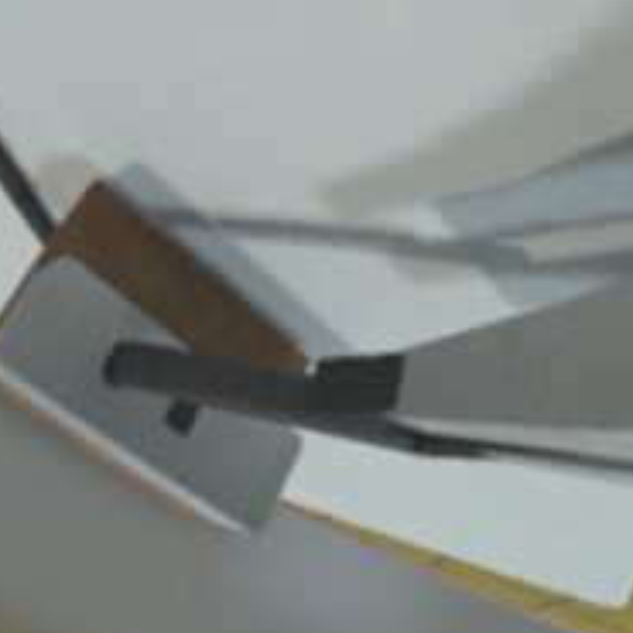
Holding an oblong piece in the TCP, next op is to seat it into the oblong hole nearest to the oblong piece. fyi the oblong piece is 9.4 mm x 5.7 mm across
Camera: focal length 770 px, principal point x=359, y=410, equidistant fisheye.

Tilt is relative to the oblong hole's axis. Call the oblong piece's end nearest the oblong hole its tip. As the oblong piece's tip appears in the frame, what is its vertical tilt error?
Tip tilted up
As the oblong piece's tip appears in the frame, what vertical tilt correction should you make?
Tip tilted down
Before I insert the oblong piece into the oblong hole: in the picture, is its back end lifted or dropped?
Dropped
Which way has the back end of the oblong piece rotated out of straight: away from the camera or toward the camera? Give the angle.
Away from the camera, 18°
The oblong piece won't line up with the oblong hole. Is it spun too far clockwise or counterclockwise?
It's spun 17° too far counterclockwise.
